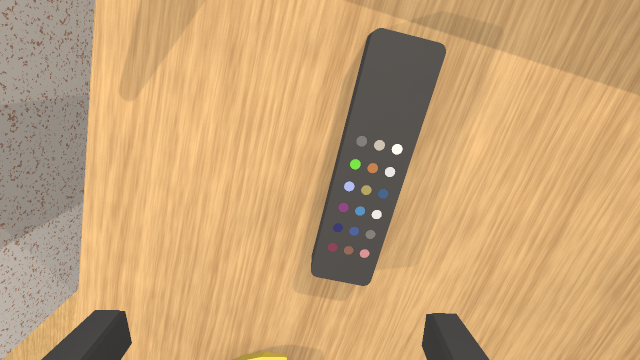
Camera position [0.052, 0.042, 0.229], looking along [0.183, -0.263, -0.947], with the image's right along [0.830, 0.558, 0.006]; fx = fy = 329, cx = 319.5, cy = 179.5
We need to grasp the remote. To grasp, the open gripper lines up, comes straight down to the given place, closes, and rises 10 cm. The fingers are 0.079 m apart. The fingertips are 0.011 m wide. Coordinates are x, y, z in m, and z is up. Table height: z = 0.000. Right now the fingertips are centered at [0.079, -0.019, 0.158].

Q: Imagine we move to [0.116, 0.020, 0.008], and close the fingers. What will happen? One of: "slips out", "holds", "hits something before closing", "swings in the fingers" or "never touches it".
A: holds

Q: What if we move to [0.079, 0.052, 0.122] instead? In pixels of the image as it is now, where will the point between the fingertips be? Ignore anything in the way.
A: [409, 92]
